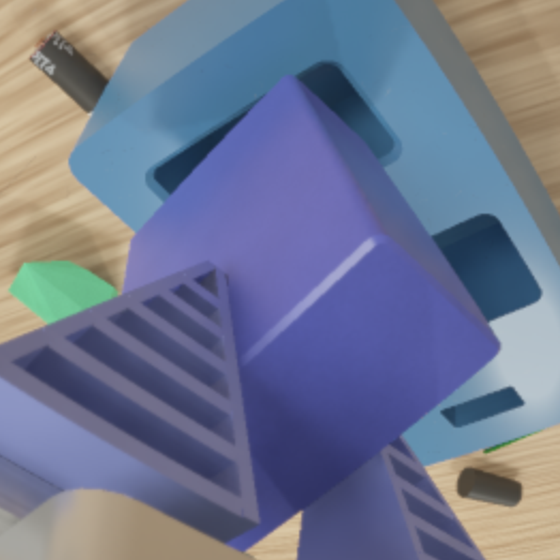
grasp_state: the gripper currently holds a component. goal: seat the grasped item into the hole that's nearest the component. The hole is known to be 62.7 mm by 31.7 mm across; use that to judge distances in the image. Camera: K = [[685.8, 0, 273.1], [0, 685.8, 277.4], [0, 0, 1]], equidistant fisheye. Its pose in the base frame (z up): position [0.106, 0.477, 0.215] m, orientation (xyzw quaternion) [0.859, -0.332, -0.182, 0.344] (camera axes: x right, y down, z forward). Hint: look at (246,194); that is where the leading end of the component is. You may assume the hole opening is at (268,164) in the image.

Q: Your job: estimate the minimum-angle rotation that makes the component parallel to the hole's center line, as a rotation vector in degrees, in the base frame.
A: [3, -19, 0]

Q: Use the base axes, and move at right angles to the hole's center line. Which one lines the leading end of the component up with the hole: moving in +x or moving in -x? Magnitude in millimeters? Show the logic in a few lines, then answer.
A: Move right ≈ 4.5 mm, along [0.61, -0.79, 0.00]
Move away from the camera ≈ 1.5 mm, along [-0.79, -0.61, 0.00]
x: 4.5 × 0.61 + 1.5 × -0.79 = 1.6 mm
So: 1.6 mm +x

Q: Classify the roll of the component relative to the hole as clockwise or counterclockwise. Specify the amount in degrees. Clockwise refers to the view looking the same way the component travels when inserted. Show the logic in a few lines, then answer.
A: Across its leading end, its midline runs from (171,271) to (328,111)
Matched to the hole, that would run from (159,261) to (339,124)
So it's rolled about 9° counterclockwise
So: 9° counterclockwise

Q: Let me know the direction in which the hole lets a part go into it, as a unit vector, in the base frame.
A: [0.00, 0.00, -1.00]

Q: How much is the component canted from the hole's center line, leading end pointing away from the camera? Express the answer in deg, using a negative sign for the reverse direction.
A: 17

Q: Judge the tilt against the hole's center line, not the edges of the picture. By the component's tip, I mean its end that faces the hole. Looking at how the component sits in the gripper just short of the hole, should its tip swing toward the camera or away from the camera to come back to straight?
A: Its tip should swing 17° toward the camera.

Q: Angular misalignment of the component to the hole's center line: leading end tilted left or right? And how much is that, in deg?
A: 9° left

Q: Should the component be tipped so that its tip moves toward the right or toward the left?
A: Its tip should move toward the right.

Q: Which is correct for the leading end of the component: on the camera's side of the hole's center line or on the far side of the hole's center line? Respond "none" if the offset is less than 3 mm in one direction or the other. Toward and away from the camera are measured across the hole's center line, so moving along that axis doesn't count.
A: none

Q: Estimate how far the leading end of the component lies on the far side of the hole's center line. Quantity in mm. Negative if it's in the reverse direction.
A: -1.5

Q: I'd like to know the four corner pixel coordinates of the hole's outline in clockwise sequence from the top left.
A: (146,177), (331,62), (400,152), (218,247)

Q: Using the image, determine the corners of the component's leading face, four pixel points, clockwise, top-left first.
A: (288,74), (365,147), (209,299), (131,242)

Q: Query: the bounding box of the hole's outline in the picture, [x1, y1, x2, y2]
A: [146, 62, 400, 247]

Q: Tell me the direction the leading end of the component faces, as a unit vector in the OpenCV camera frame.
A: [-0.11, -0.50, 0.86]

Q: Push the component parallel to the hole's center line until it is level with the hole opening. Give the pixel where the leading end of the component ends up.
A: (253,157)

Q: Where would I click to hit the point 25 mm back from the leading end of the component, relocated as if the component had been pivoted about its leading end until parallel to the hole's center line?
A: (233,264)
